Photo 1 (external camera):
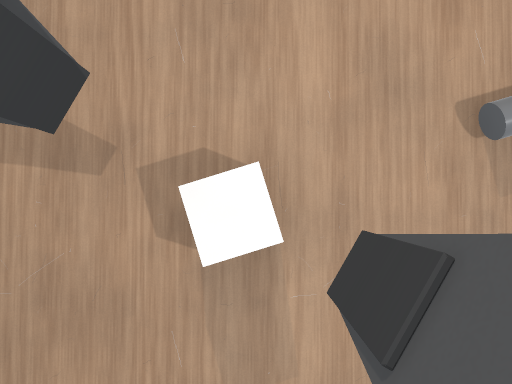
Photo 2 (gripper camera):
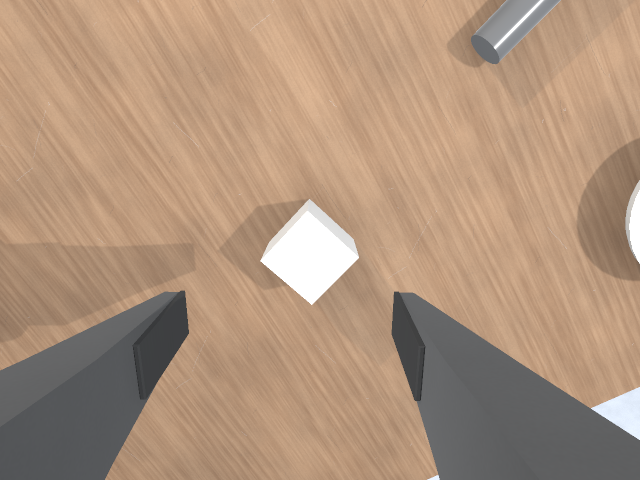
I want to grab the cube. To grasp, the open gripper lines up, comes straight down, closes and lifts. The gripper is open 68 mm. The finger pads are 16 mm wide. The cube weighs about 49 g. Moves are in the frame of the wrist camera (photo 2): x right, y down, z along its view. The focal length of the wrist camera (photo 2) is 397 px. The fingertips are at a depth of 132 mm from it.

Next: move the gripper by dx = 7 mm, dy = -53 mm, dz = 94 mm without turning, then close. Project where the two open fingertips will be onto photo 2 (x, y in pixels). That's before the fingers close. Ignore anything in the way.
(255, 189) and (375, 189)

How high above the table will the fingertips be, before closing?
17 mm

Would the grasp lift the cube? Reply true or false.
false

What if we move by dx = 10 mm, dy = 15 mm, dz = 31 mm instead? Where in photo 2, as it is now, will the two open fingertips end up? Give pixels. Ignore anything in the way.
(236, 335) and (402, 336)

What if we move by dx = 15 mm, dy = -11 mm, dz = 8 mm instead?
(237, 277) and (429, 277)

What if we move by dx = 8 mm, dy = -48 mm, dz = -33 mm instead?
(175, 143) and (449, 144)

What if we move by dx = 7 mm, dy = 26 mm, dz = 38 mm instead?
(234, 355) and (393, 356)

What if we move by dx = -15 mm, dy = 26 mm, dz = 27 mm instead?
(171, 366) and (342, 366)

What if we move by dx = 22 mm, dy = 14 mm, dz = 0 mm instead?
(254, 353) and (459, 353)

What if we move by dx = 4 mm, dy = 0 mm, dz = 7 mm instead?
(204, 308) and (399, 309)
